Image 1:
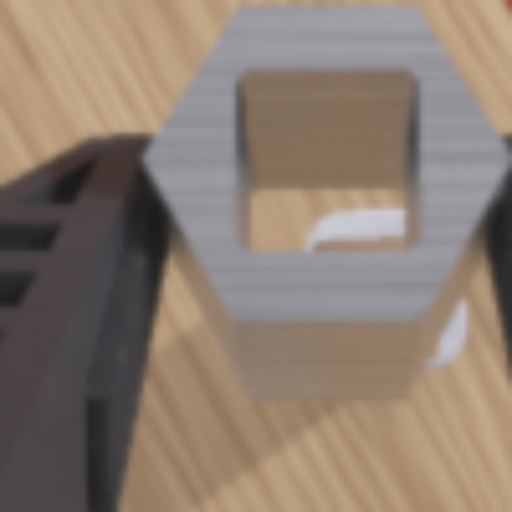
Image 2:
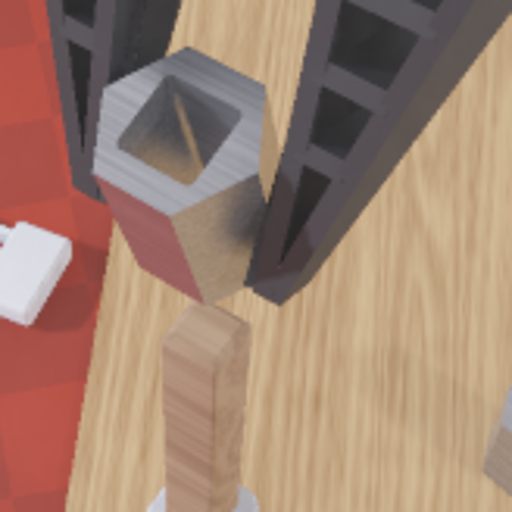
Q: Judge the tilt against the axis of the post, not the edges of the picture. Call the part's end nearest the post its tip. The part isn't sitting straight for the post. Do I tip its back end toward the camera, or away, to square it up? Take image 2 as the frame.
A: Away
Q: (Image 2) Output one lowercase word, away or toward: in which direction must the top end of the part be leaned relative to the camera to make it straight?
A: away
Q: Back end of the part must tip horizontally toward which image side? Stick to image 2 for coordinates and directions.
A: Right
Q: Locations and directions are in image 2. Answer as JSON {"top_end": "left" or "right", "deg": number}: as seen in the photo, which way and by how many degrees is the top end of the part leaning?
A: {"top_end": "left", "deg": 9}
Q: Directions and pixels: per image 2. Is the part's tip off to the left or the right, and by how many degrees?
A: The right, 9°
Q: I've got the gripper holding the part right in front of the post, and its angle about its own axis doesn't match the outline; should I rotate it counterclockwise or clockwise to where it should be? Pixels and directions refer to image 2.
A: Rotate it 2° counterclockwise.
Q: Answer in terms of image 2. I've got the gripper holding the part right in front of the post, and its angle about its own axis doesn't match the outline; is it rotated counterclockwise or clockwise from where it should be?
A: It's rotated 2° clockwise from where it should be.
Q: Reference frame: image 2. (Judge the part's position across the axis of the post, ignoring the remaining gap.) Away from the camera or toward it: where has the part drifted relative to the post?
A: Toward it
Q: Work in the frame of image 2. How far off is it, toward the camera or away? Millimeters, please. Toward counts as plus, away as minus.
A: +3.7 mm
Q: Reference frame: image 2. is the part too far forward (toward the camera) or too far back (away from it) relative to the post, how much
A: too far forward, 3.7 mm
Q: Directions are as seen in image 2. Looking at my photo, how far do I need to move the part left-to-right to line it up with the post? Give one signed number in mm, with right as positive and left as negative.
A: -0.6 mm
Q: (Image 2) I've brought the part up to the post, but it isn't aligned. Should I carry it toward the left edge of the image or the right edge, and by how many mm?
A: The left edge, 0.6 mm
